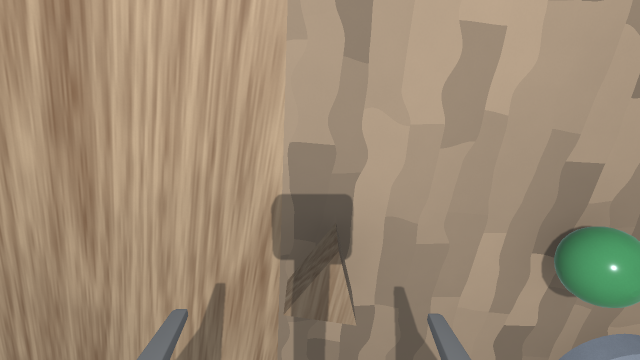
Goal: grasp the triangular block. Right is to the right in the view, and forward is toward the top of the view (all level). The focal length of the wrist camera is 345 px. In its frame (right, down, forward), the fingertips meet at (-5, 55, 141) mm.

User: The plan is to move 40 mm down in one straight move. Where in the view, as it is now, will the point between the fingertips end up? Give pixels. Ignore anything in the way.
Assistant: (310, 256)

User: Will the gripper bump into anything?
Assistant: No.

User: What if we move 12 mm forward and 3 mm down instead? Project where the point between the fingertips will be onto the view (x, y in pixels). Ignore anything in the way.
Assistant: (308, 286)
